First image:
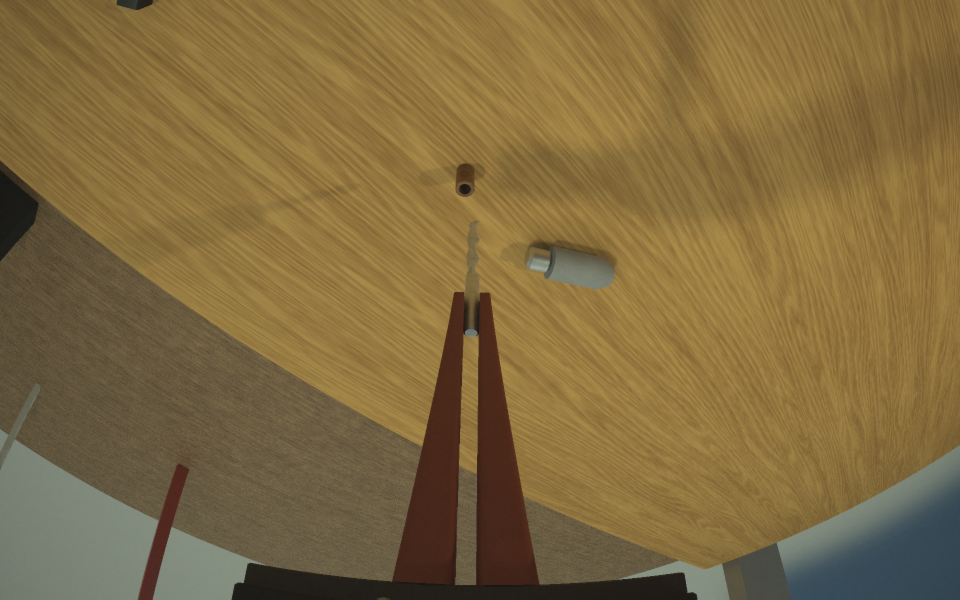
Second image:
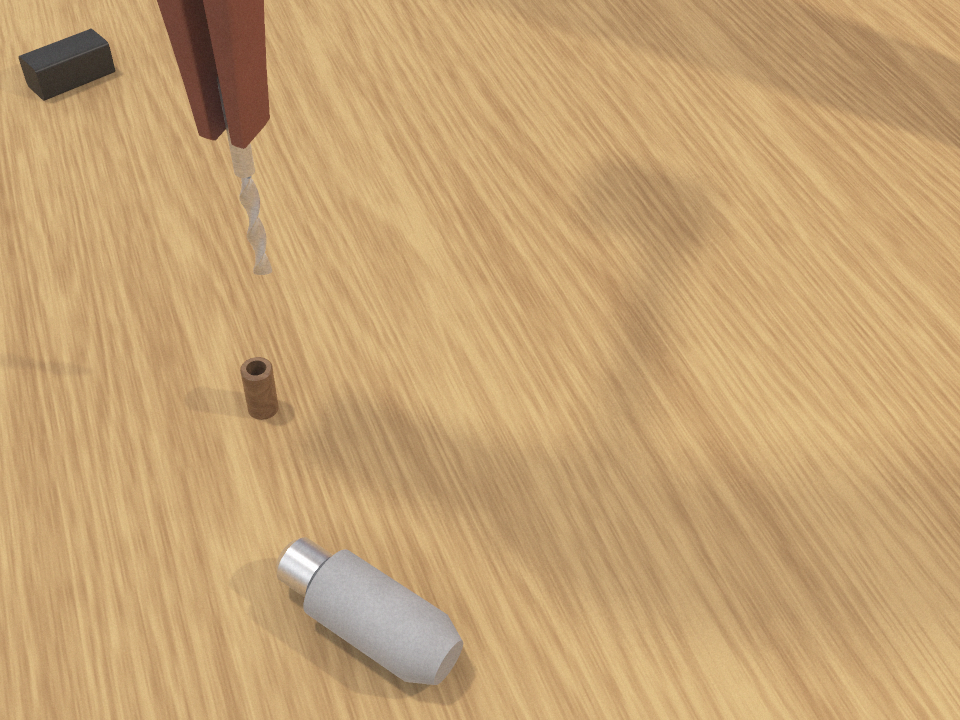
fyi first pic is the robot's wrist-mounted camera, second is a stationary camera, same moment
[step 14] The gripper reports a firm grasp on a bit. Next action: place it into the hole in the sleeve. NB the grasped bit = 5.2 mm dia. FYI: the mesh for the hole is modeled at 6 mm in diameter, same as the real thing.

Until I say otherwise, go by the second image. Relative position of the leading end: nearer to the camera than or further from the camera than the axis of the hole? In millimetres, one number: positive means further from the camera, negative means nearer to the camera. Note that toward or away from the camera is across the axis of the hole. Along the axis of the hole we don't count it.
+1.2

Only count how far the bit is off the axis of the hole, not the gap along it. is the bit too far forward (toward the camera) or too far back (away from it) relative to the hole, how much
too far back, 1.2 mm

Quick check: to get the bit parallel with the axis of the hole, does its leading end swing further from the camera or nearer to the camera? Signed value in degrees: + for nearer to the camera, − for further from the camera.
0
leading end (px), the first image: (473, 223)
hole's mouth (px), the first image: (464, 189)
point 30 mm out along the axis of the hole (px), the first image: (463, 222)
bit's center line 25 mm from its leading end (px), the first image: (472, 260)
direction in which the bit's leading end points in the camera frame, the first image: [0.01, -0.69, 0.72]
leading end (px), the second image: (262, 272)
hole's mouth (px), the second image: (256, 367)
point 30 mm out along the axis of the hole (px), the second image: (243, 297)
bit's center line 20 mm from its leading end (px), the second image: (252, 216)
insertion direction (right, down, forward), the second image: [-0.04, 0.67, 0.75]
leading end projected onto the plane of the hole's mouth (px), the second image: (276, 361)
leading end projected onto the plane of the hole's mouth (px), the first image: (473, 181)

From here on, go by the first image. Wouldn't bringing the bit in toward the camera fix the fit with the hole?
No

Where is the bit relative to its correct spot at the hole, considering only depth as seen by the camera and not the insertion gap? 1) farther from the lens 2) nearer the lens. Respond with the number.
2
